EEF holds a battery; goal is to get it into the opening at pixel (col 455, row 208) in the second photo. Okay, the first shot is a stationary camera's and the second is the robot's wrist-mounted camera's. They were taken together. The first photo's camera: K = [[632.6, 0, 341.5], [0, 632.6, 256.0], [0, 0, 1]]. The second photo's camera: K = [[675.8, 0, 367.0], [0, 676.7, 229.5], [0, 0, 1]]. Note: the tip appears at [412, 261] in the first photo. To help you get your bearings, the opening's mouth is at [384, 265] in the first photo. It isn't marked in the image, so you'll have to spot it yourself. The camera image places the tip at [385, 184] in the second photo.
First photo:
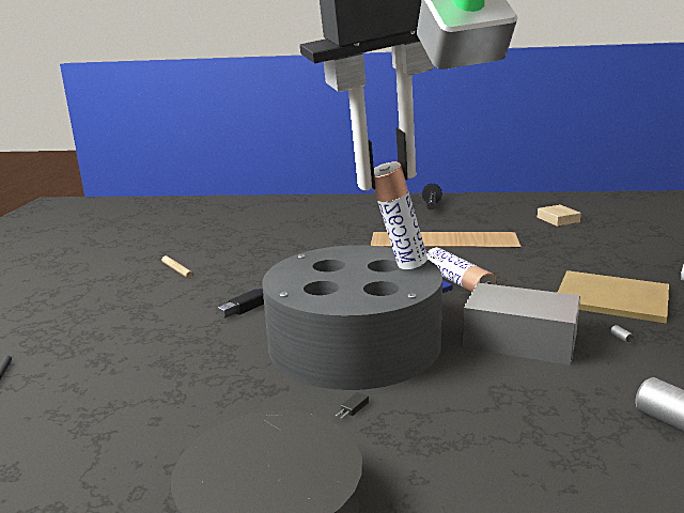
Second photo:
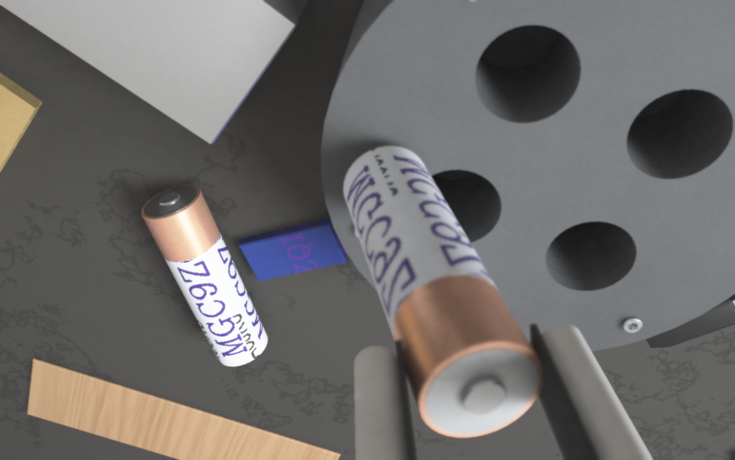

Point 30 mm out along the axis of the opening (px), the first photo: [383, 224]
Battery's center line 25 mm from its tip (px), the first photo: [403, 229]
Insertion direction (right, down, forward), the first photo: [0.04, 0.93, 0.36]
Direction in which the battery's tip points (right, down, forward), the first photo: [0.30, 0.84, 0.44]
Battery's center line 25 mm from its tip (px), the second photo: [411, 240]
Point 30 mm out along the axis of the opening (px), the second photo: [457, 284]
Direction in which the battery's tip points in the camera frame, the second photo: [-0.20, -0.53, 0.82]
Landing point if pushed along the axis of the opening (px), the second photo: [386, 175]
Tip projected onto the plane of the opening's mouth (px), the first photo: [412, 267]

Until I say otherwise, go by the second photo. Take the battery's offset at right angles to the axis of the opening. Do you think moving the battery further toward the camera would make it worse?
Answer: Yes

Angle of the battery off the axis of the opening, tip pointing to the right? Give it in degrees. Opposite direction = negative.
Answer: -17

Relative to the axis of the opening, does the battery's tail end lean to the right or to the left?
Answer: Right

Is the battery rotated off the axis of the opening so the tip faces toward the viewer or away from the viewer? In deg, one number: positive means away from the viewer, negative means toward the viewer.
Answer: 3

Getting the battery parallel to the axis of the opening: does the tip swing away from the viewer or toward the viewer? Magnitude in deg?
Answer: 3° toward

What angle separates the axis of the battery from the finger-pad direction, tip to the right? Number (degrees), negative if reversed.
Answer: -9
